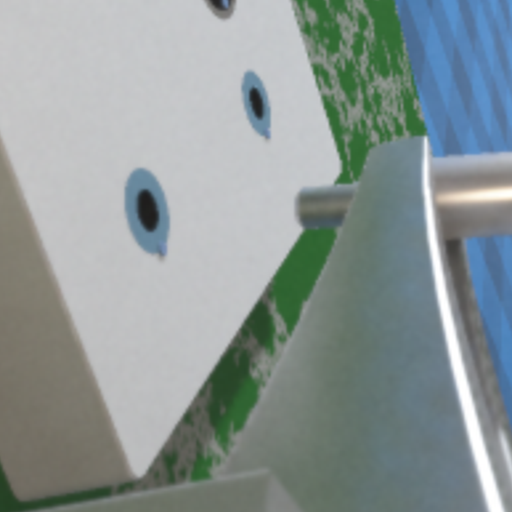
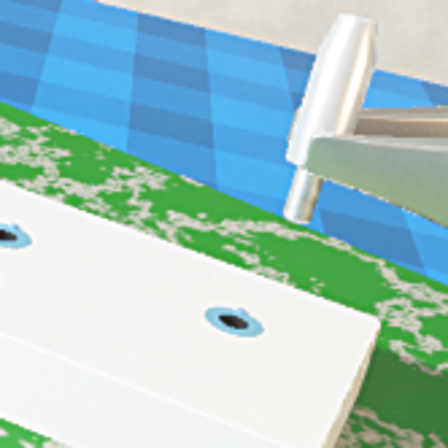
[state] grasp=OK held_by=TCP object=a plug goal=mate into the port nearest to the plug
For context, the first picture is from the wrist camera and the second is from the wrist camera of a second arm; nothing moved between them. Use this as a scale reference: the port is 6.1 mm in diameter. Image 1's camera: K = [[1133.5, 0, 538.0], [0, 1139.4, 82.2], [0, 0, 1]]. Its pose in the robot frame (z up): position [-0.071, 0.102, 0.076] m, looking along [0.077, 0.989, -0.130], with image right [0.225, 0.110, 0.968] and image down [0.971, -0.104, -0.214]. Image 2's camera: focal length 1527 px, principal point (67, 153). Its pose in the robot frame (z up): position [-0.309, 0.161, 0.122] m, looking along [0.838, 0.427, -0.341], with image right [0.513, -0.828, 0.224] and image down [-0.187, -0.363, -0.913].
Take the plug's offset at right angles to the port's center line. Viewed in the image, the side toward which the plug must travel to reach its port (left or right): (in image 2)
Left
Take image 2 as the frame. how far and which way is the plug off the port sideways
5.6 mm right
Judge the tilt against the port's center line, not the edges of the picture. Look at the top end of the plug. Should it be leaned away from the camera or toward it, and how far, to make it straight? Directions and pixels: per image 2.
Toward the camera, 8 degrees
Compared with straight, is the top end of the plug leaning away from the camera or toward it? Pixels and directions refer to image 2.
Away
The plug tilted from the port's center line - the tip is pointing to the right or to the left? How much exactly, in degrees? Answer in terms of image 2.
0°
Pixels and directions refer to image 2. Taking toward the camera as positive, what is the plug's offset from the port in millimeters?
-1.7 mm
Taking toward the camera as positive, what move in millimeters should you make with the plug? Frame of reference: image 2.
1.7 mm
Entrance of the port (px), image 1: (147, 210)
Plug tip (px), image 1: (298, 208)
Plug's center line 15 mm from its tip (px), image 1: (411, 200)
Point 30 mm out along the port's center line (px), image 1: (354, 165)
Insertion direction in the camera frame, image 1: [-0.97, 0.21, 0.13]
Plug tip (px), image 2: (295, 220)
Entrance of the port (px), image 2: (233, 321)
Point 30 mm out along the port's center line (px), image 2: (276, 179)
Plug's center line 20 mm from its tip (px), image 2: (327, 119)
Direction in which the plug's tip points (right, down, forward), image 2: [-0.26, 0.94, 0.20]
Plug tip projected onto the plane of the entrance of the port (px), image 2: (263, 327)
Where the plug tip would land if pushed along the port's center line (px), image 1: (137, 243)
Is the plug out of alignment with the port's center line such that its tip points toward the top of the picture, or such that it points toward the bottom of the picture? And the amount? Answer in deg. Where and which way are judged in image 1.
8° up
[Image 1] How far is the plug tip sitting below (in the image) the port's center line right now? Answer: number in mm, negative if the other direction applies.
4.0
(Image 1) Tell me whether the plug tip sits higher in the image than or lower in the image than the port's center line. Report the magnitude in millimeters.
4.0 mm lower
